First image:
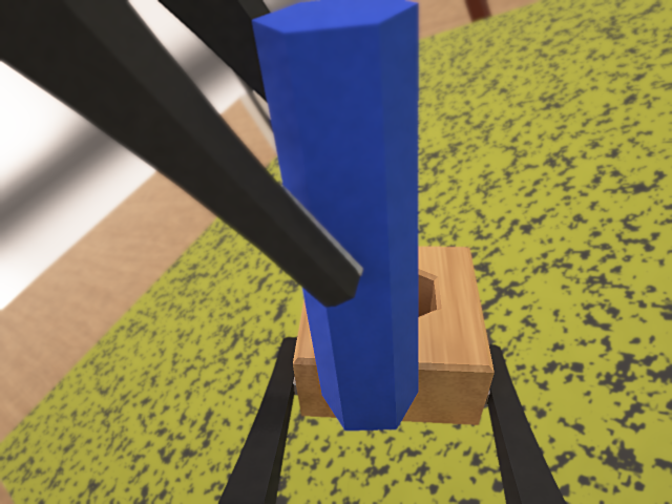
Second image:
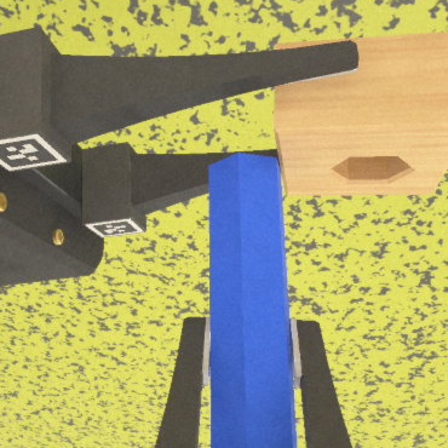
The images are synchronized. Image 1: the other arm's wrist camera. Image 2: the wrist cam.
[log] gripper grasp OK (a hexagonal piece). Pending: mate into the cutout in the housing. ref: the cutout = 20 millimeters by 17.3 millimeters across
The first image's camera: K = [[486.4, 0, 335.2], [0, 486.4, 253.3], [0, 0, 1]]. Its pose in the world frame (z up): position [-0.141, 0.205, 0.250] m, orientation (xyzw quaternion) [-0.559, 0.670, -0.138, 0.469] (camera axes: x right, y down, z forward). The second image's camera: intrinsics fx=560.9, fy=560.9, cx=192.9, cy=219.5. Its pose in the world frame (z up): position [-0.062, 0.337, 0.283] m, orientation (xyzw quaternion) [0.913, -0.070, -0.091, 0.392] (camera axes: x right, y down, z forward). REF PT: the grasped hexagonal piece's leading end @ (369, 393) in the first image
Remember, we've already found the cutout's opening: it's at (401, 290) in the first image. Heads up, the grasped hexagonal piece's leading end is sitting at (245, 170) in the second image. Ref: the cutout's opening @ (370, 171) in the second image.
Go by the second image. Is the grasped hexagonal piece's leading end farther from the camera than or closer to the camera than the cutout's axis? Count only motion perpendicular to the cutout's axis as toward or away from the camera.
closer
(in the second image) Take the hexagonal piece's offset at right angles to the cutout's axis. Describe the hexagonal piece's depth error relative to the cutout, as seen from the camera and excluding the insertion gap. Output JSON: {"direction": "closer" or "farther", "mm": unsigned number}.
{"direction": "closer", "mm": 6.4}
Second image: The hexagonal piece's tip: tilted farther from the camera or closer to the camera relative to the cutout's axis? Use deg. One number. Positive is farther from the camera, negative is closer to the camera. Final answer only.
4.0
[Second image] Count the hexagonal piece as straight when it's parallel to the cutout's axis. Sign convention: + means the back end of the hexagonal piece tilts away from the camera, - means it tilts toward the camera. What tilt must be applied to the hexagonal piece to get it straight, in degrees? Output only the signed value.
+4.0
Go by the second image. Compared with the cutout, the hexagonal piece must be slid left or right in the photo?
Right
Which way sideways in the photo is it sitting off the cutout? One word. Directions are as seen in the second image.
left
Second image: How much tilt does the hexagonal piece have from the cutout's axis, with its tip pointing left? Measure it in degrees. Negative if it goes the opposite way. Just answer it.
4.4
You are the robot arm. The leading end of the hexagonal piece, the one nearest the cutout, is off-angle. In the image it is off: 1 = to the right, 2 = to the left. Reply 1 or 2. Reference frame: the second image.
2
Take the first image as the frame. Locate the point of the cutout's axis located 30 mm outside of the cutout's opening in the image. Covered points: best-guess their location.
(408, 192)
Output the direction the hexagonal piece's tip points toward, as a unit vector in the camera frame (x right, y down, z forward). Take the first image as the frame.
[0.10, 0.80, 0.59]
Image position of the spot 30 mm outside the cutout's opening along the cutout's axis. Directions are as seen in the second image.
(373, 286)
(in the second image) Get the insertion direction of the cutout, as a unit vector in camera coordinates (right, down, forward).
[0.07, -0.96, 0.28]
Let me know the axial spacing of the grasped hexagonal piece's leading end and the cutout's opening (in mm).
1.9
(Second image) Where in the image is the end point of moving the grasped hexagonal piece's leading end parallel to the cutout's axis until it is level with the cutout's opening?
(245, 163)
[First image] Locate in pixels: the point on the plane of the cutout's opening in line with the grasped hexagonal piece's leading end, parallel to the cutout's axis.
(369, 398)
